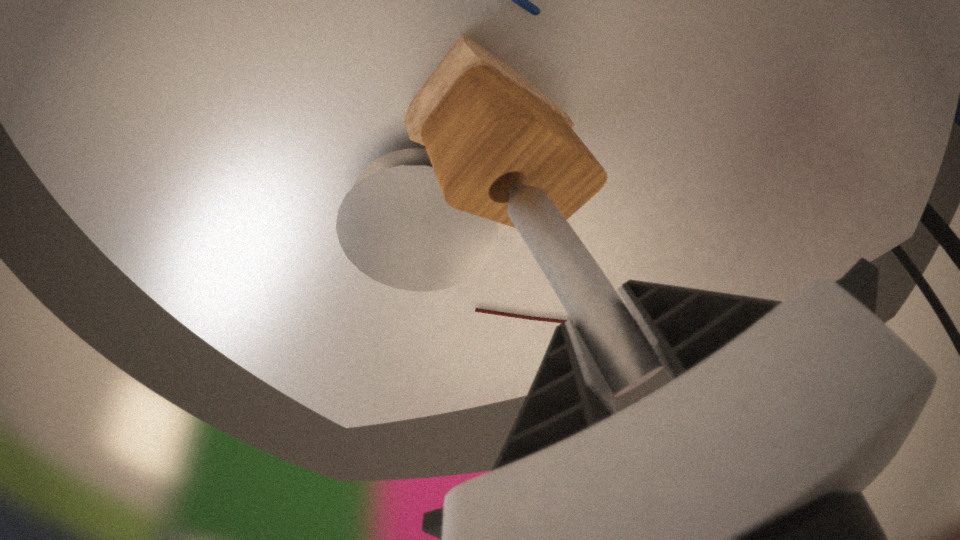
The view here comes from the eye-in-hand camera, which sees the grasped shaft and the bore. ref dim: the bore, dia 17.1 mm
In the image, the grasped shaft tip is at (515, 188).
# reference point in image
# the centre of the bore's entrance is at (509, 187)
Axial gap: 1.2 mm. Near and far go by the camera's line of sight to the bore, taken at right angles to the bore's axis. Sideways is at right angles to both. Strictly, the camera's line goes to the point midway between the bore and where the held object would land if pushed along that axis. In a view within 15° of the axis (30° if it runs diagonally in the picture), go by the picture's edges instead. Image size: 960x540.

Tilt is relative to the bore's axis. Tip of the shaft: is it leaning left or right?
Left.

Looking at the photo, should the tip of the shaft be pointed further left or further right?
It should be pointed further right.

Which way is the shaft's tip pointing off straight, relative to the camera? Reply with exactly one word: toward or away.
away

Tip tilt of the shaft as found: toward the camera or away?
As found, the tip is tilted 3° away from the camera.
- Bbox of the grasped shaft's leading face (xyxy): [510, 183, 521, 192]
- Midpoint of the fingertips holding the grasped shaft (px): (605, 321)
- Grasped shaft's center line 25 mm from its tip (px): (546, 232)
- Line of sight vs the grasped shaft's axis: 48°
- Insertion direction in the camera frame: [-0.32, -0.81, 0.50]
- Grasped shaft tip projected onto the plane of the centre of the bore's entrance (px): (514, 186)
